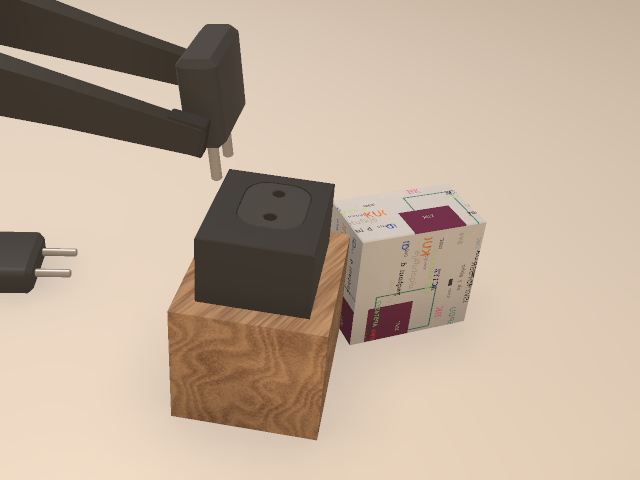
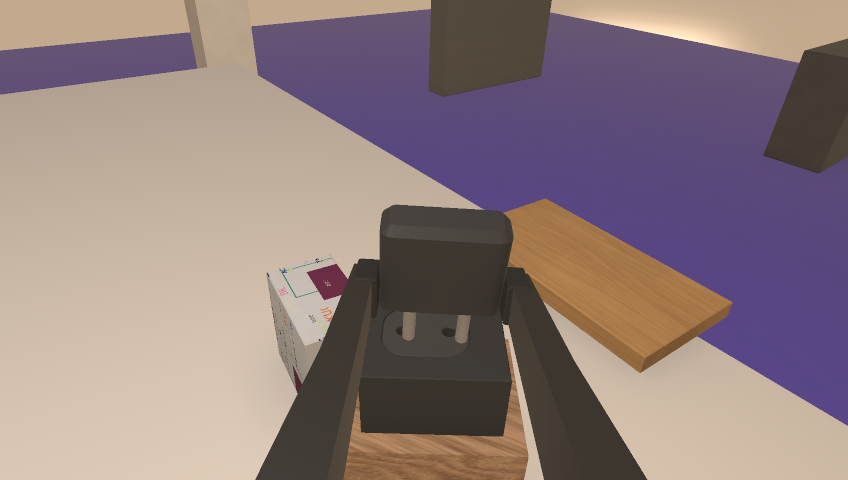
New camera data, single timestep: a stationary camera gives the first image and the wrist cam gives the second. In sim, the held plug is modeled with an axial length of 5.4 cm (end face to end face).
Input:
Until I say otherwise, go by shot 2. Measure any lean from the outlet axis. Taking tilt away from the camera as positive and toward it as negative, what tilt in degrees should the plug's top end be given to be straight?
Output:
+6.3°
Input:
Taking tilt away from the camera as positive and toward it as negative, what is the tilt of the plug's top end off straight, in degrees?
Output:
-6.3°
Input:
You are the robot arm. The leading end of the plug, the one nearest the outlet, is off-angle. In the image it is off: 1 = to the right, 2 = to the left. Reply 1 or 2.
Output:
2
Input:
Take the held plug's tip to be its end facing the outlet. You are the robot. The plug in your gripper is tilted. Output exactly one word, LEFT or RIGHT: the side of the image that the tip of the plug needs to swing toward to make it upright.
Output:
RIGHT
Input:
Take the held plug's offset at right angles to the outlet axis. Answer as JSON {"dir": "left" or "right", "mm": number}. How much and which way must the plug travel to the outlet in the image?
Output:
{"dir": "left", "mm": 3.5}
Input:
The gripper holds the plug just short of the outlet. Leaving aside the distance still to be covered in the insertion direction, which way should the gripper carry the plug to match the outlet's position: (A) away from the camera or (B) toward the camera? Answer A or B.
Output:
A
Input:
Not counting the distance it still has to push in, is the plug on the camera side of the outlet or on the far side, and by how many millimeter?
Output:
On the camera side, 21.8 mm.
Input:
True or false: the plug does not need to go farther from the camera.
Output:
False
